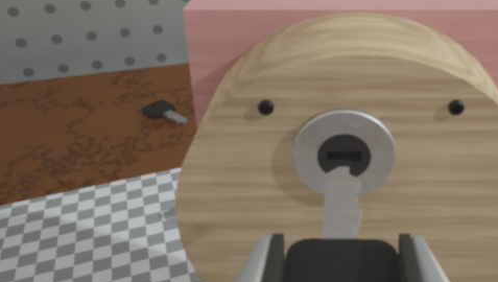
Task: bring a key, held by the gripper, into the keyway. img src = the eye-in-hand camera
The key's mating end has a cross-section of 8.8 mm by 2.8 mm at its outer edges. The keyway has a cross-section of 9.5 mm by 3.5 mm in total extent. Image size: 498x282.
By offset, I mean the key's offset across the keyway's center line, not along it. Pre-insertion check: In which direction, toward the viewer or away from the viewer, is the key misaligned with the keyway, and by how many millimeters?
Toward the viewer, 2.5 mm
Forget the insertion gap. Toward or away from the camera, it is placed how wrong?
Too much toward the camera
